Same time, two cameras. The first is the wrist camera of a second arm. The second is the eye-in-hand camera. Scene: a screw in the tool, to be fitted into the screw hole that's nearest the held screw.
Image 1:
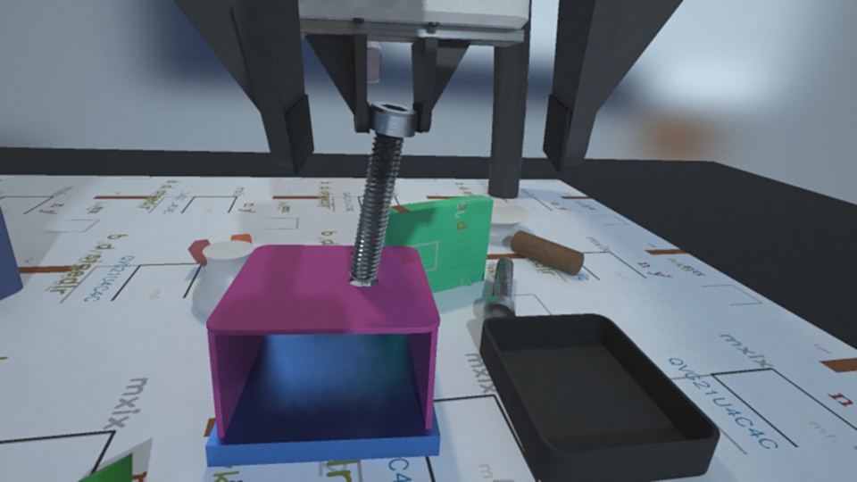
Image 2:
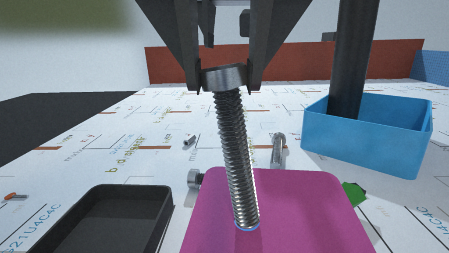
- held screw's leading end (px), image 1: [362, 276]
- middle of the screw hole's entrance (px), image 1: [363, 280]
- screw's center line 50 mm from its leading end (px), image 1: [378, 195]
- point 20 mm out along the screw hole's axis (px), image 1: [364, 247]
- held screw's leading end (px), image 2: [247, 220]
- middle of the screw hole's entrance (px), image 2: [246, 220]
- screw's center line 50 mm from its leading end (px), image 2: [235, 148]
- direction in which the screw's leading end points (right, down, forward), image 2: [0.17, 0.95, 0.28]
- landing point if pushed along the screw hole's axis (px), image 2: [247, 222]
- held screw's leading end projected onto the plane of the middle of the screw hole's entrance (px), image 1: [362, 279]
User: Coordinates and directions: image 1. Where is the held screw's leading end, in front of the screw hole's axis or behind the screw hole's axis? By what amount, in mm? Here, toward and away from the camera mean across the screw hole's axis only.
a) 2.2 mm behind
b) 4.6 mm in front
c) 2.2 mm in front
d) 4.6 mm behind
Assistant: a
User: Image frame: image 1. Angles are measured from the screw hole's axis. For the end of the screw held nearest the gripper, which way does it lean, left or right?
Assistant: right
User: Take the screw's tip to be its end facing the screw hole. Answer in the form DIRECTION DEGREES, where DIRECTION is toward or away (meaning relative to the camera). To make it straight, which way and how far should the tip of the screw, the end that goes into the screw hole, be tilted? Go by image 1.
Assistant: toward 8
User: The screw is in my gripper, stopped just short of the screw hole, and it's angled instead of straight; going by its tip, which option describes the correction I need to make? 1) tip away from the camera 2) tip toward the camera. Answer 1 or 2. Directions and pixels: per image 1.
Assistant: 2
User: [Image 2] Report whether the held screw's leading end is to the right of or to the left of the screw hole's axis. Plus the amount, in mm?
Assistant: right, 0.5 mm
